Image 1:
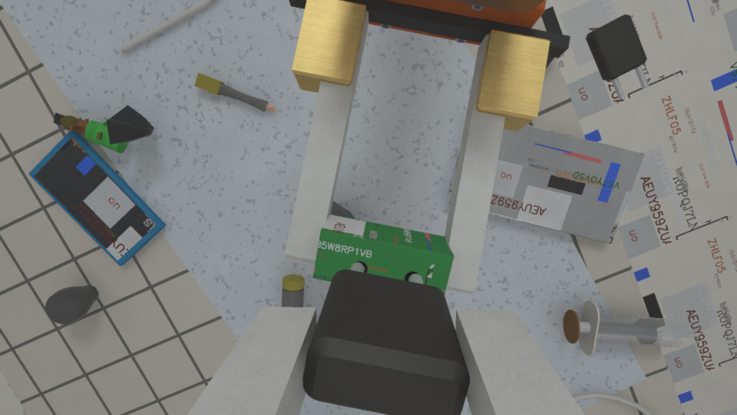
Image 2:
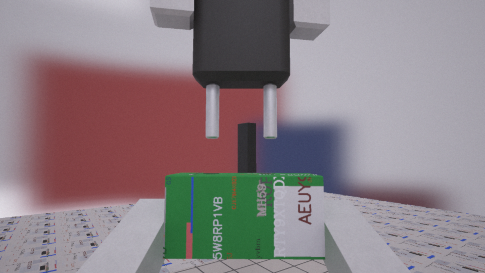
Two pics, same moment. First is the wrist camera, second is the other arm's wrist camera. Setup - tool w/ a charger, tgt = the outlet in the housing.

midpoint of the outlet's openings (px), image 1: (386, 274)
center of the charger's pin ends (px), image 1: (386, 273)
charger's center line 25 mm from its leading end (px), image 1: (386, 309)
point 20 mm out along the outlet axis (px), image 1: (385, 298)
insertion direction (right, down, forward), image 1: [0.05, -0.22, 0.98]
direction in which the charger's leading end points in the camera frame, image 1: [0.05, -0.22, 0.97]
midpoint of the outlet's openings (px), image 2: (239, 173)
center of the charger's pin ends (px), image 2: (241, 138)
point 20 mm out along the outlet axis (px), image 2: (239, 115)
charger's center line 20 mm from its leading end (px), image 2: (241, 78)
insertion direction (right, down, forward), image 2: [0.00, 1.00, -0.09]
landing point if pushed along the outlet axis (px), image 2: (241, 174)
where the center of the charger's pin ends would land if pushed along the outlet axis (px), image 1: (386, 261)
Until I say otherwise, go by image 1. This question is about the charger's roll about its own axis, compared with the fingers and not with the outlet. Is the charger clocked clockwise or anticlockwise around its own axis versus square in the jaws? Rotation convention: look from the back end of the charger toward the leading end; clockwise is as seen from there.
clockwise
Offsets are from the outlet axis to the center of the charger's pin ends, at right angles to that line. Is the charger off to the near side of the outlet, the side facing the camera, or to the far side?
near
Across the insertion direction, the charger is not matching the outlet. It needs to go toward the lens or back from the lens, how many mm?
Back from the lens, 5 mm.
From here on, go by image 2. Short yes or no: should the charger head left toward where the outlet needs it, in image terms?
Yes
